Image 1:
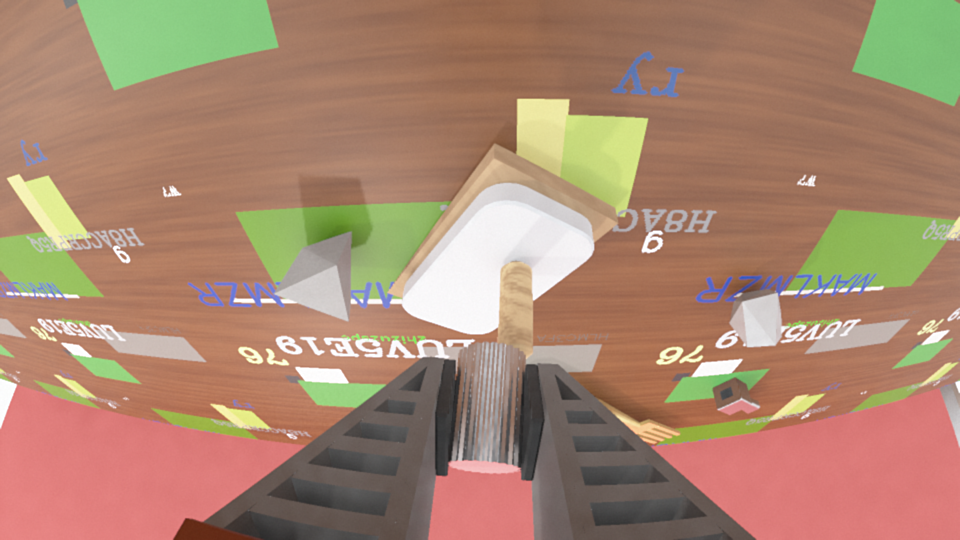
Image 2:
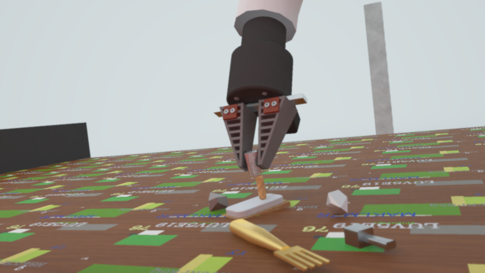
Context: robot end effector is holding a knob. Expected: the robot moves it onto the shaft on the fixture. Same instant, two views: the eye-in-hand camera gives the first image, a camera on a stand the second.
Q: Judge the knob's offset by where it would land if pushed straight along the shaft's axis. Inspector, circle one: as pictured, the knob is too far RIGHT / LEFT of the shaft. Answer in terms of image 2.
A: Left

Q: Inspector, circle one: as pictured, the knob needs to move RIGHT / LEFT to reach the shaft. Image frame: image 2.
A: Right

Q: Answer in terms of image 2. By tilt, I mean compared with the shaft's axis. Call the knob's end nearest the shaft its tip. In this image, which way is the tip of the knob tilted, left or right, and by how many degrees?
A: Right, 2 degrees

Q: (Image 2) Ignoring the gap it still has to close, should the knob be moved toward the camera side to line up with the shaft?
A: Yes

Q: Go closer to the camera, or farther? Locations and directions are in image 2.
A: Closer.
